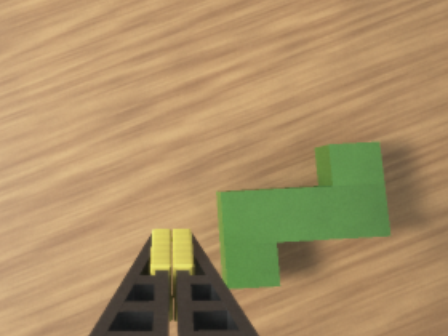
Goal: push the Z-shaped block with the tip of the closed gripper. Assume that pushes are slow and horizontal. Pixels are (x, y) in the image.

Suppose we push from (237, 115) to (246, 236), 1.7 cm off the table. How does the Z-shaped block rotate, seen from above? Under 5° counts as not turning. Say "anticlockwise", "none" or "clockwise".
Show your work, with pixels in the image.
In the image, it goes mostly down.
The center of mass is at (298, 212).
The push's line passes left of the center of mass.
Pushing down, left of the center of mass, turns it counterclockwise.
Answer: anticlockwise
